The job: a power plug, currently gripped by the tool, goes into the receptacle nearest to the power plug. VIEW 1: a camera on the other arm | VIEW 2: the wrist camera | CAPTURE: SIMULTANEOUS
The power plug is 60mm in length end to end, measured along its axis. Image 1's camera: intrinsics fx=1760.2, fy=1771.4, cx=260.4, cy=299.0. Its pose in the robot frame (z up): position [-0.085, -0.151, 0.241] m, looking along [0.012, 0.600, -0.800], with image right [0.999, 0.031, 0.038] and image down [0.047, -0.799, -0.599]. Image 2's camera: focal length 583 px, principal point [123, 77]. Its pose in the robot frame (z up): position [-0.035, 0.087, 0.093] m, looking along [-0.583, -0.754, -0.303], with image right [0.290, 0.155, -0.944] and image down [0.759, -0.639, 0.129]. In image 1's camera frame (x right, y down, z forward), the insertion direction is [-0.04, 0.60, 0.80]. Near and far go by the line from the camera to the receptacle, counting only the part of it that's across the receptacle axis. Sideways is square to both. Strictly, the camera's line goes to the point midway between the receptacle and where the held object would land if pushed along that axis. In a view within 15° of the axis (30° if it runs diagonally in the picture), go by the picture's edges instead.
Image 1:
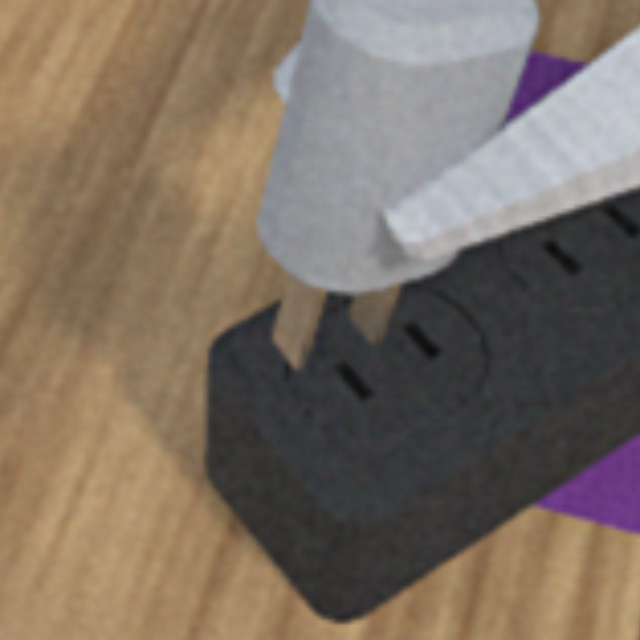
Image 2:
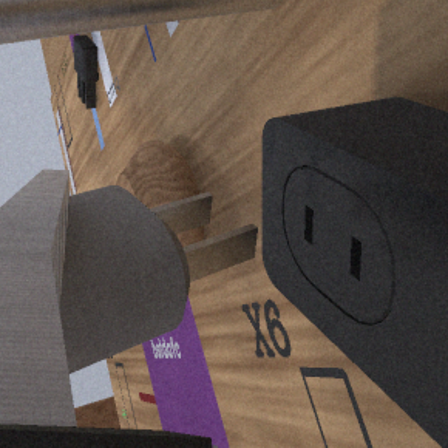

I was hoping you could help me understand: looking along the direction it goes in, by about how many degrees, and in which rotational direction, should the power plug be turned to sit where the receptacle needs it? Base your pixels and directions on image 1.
6° counterclockwise

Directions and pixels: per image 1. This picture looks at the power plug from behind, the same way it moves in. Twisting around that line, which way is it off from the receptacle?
Clockwise.

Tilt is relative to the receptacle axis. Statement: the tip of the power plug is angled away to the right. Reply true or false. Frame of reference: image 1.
false

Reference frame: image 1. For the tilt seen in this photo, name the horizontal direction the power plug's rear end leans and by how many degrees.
Right, 7°

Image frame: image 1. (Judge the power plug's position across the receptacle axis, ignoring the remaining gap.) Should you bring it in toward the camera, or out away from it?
Out away from it

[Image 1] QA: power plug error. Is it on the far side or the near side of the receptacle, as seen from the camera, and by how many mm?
Near side, 7.8 mm

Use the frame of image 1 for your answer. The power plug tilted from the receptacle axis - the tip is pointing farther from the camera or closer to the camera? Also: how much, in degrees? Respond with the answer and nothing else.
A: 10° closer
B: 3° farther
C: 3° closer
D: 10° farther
A

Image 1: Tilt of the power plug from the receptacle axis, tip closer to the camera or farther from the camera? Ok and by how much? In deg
Closer, 10°
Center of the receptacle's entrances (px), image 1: [387, 360]
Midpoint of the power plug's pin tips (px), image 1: [326, 342]
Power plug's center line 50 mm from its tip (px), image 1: [413, 49]
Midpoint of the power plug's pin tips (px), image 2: [231, 222]
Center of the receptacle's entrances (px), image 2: [330, 240]
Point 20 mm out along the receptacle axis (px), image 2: [230, 266]
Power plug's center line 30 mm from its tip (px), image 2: [91, 269]
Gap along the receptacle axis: 13.2 mm
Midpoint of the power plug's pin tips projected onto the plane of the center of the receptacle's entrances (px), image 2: [291, 209]
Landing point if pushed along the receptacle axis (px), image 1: [320, 395]
